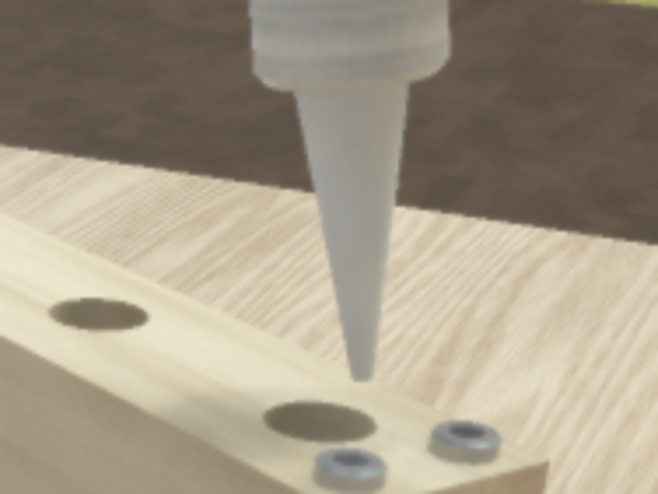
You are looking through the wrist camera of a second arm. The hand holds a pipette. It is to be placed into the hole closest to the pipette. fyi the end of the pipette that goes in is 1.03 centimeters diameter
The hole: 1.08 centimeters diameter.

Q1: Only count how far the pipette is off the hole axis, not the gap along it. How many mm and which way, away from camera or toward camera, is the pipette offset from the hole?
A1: 1.9 mm away from the camera.

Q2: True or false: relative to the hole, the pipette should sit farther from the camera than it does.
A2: False

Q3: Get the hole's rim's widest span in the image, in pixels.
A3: 115

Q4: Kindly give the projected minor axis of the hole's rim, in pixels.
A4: 40

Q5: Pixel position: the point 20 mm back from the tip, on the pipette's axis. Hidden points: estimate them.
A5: [354, 163]

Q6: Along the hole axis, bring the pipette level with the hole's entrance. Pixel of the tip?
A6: [357, 418]

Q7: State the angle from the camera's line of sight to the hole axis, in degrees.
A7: 70

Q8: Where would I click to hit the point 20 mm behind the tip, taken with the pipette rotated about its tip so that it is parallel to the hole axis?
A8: [388, 165]

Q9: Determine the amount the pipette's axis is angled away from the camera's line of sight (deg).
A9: 73

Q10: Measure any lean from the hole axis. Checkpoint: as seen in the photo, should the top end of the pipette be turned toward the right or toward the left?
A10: right

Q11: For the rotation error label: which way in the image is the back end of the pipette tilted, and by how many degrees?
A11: Left, 9°

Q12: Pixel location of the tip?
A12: [362, 378]

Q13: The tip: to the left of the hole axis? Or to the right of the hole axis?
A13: right

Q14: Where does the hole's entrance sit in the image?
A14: [319, 421]

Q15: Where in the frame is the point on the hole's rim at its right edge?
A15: [377, 427]

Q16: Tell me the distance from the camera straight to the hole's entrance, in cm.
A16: 21.5 cm

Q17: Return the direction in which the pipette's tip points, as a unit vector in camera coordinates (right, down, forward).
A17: [0.10, 0.90, 0.43]

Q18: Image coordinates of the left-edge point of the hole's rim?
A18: [262, 416]

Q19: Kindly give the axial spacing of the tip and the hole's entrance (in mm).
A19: 3.9
